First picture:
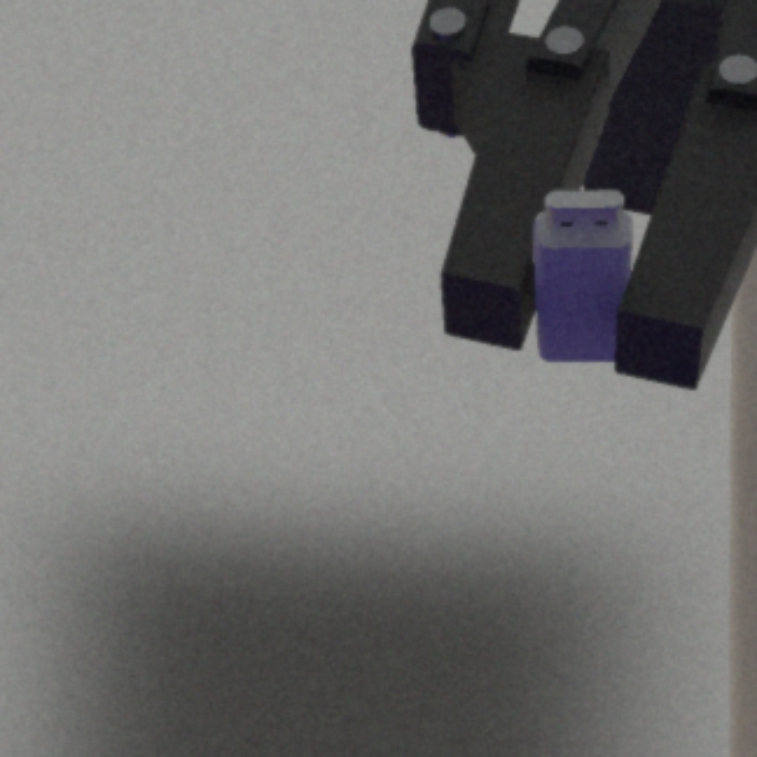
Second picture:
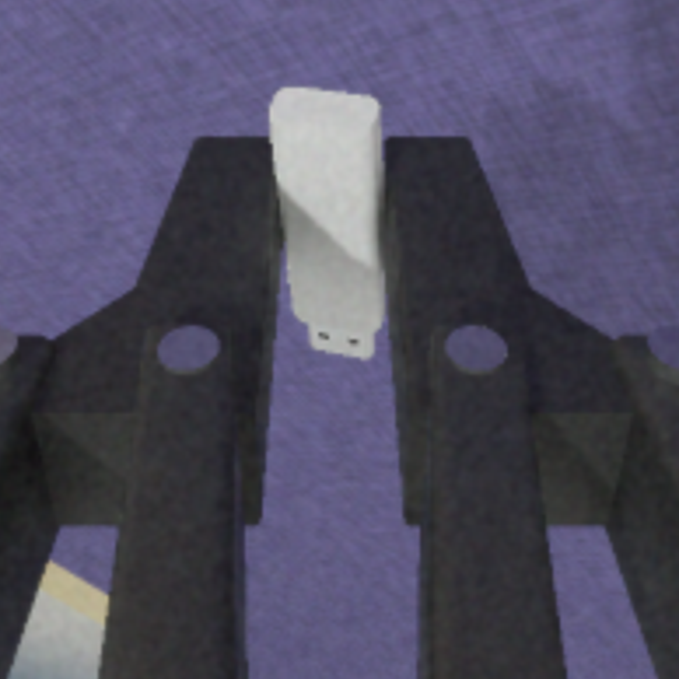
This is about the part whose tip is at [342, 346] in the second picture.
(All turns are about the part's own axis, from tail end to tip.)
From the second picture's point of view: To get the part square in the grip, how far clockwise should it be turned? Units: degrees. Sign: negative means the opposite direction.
-15
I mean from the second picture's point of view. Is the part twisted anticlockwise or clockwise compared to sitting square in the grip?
Clockwise
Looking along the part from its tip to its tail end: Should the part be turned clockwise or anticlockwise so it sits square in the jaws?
Clockwise
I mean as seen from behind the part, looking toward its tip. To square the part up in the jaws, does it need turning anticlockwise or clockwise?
Anticlockwise
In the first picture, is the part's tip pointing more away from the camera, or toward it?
Toward
